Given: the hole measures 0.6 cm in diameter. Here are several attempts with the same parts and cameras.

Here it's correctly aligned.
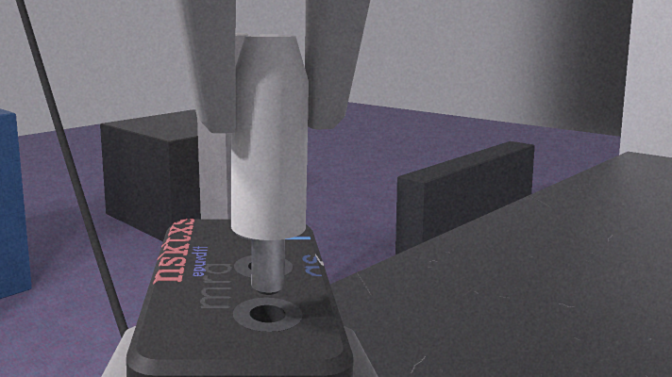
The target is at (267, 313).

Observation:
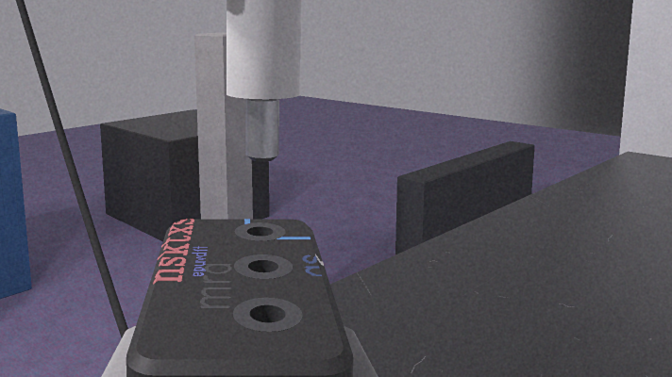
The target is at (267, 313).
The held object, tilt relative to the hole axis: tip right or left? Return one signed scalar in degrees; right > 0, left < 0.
0
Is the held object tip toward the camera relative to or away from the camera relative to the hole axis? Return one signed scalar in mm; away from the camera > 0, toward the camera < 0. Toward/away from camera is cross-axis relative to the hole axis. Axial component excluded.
5
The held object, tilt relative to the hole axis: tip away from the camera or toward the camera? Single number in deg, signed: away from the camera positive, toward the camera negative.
0
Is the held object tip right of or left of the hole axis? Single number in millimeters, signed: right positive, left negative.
-1
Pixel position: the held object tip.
(262, 159)
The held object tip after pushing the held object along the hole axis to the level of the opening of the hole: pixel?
(261, 299)
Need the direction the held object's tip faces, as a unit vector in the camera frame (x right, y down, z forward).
[0.00, 0.98, 0.18]

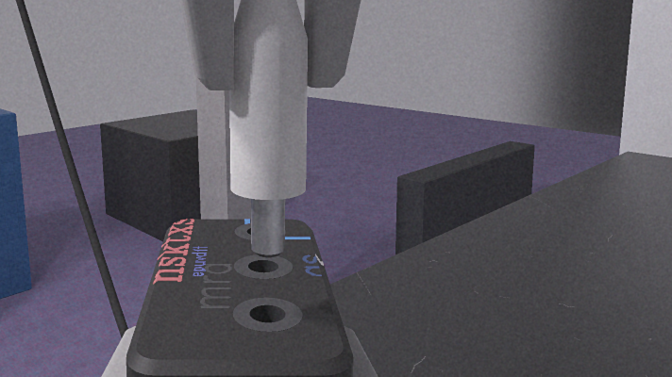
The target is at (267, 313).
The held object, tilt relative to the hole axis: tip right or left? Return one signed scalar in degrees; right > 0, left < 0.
0
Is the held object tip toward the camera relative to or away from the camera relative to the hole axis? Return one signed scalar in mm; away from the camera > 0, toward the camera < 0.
0
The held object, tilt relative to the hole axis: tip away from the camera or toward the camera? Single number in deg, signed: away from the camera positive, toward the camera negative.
0
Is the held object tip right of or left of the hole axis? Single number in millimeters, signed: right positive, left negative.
0
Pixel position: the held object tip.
(268, 252)
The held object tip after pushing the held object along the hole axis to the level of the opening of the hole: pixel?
(267, 313)
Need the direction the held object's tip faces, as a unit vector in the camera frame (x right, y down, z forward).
[0.01, 0.98, 0.19]

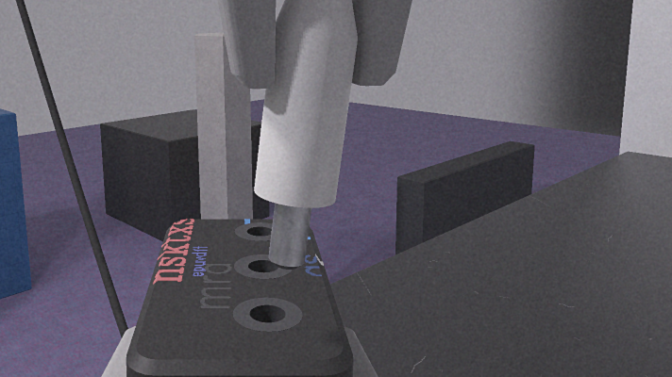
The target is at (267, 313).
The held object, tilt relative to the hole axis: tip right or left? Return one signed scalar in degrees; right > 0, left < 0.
-6
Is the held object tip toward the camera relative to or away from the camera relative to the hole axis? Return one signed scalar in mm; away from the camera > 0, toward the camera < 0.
-8
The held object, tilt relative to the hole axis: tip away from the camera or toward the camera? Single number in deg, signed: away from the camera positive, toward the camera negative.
-1
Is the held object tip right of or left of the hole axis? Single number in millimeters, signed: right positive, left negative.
3
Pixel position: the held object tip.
(285, 264)
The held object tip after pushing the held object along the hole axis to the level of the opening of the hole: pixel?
(284, 338)
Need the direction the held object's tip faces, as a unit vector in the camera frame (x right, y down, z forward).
[-0.10, 0.98, 0.18]

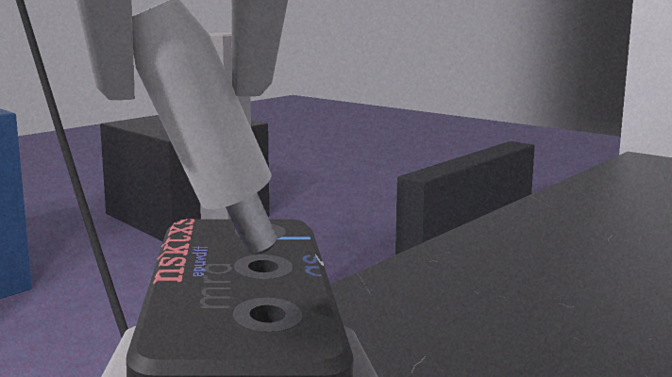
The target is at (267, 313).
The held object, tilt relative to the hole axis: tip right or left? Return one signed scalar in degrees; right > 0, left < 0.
23
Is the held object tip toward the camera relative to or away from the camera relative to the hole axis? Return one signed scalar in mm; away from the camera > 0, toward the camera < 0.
-1
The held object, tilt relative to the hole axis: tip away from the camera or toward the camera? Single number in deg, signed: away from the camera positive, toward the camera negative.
5
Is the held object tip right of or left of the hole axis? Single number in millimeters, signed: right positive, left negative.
-1
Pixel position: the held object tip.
(263, 247)
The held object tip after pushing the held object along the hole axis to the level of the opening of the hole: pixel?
(262, 316)
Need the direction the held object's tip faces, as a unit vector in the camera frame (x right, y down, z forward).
[0.40, 0.89, 0.23]

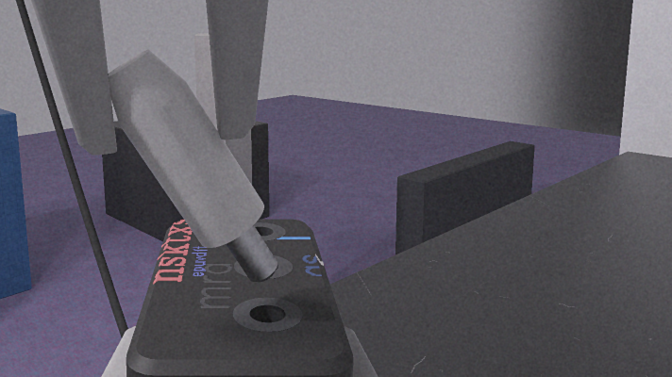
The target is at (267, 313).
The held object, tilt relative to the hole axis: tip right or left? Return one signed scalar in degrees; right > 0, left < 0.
30
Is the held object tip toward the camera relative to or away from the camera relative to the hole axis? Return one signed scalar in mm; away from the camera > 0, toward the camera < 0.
1
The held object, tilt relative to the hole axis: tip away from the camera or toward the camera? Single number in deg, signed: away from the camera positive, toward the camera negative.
9
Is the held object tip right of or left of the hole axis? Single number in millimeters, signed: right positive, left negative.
0
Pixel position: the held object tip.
(265, 273)
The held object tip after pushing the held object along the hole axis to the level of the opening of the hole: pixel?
(265, 309)
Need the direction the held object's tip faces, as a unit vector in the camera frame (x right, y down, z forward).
[0.51, 0.82, 0.27]

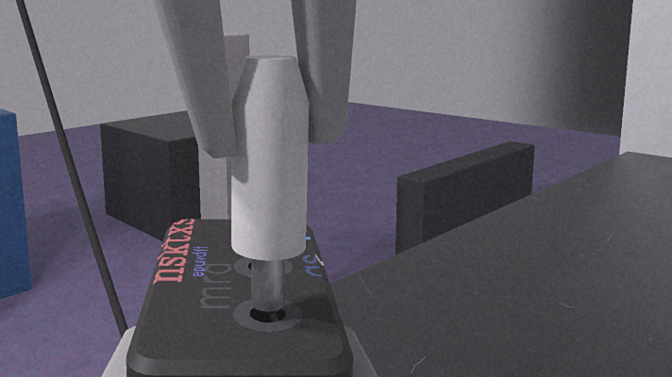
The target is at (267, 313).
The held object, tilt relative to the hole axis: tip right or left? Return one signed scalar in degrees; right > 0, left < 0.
0
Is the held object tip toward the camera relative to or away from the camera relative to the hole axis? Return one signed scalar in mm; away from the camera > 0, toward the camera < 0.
0
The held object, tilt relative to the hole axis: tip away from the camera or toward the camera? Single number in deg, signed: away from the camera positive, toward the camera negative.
0
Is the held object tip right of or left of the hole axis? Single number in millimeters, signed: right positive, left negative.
0
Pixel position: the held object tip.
(267, 308)
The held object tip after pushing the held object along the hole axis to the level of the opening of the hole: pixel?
(267, 314)
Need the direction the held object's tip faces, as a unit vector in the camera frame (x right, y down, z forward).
[0.00, 0.98, 0.19]

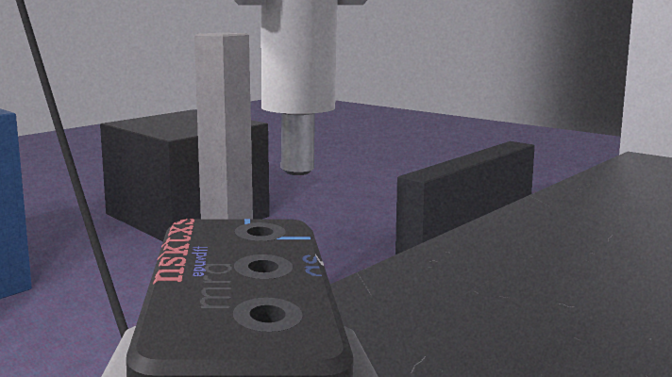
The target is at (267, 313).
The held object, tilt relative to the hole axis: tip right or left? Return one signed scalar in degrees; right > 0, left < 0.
0
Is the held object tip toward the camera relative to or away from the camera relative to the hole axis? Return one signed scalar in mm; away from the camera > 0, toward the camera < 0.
5
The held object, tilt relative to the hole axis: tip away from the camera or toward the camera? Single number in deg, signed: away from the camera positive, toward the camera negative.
0
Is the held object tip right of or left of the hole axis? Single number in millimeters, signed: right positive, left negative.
5
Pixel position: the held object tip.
(297, 172)
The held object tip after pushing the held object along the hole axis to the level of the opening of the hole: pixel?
(295, 301)
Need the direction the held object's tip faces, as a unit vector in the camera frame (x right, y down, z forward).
[0.01, 0.98, 0.18]
